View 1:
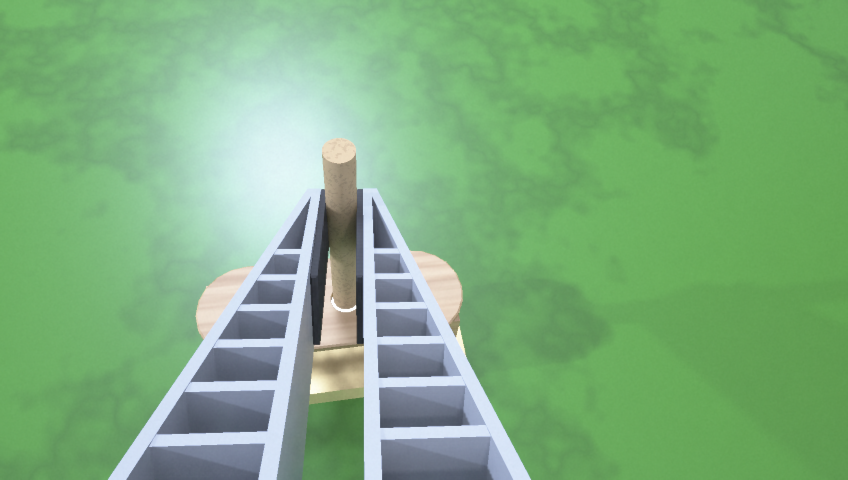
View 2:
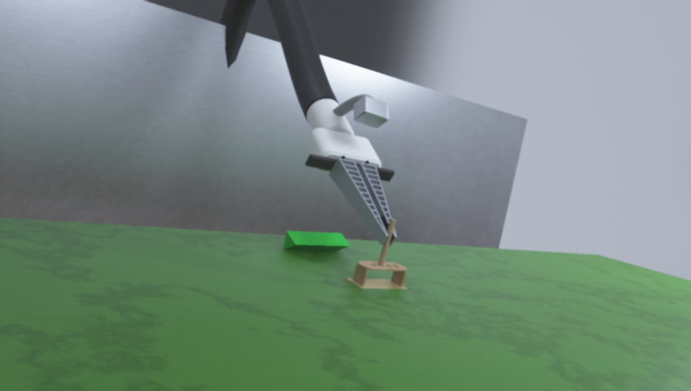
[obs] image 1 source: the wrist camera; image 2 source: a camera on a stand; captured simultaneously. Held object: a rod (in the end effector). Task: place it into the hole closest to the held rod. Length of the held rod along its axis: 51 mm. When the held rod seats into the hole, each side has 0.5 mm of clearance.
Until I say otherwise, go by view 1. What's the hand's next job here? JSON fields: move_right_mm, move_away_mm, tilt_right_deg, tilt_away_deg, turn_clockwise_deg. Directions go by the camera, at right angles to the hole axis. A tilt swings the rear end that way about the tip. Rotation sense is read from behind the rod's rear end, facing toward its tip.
{"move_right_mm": 0.0, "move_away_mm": 0.1, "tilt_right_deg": 0, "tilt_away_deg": 0, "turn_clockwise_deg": 0}
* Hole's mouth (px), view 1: [346, 298]
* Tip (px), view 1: [346, 298]
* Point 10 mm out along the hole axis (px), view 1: [345, 275]
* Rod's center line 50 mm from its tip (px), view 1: [339, 155]
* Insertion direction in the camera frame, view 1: [-0.08, 0.58, 0.81]
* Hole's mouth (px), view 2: [380, 265]
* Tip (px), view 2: [380, 265]
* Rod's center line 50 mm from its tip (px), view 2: [393, 220]
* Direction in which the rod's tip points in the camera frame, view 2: [-0.25, 0.96, 0.15]
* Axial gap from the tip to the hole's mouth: 0.2 mm
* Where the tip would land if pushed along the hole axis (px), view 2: [380, 265]
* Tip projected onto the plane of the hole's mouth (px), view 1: [346, 298]
